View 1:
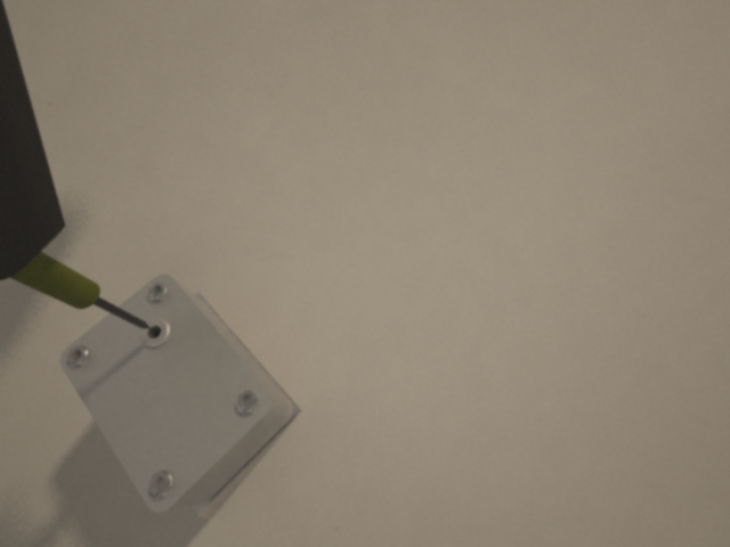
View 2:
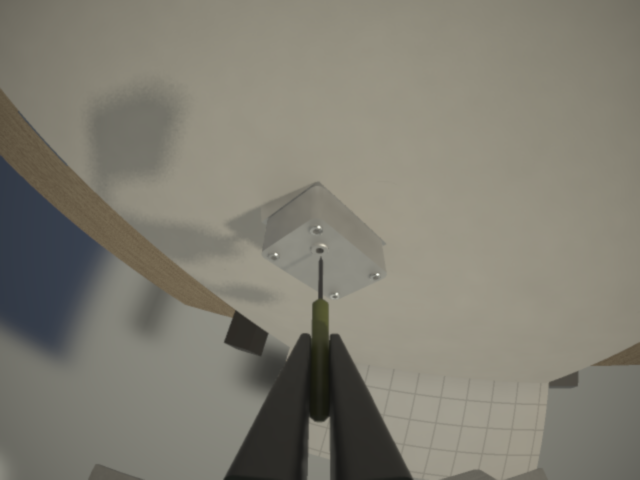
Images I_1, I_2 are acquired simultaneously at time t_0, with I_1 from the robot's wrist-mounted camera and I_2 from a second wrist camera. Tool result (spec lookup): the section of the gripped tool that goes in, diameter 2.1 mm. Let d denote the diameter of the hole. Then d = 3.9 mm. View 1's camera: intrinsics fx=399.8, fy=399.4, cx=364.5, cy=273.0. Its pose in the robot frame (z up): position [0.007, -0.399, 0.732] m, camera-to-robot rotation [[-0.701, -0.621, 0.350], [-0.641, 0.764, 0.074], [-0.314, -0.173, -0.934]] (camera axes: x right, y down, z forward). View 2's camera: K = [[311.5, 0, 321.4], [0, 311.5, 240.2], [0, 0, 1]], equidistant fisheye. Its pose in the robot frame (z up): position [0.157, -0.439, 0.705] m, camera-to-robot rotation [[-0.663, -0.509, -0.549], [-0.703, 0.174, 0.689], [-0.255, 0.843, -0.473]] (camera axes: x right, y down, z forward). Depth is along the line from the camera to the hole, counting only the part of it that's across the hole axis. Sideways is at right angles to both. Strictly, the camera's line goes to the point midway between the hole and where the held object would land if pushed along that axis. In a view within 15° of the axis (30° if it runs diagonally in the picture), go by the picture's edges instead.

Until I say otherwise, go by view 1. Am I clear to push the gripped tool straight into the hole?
Yes. It's lined up and straight, so slide it straight in.
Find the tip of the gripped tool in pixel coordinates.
[149, 328]
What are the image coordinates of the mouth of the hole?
[154, 332]
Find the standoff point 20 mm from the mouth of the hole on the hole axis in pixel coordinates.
[107, 308]
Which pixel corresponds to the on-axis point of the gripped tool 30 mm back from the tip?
[67, 285]
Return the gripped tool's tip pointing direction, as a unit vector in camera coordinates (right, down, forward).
[0.08, 0.42, 0.90]
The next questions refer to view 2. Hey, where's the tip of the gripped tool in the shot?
[320, 256]
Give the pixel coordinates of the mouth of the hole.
[319, 250]
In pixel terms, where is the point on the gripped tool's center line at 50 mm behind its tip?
[319, 363]
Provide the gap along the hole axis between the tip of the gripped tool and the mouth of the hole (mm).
3 mm
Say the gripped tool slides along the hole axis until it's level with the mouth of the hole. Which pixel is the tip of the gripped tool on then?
[321, 250]
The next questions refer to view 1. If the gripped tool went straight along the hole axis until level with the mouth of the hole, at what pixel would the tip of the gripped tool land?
[156, 331]
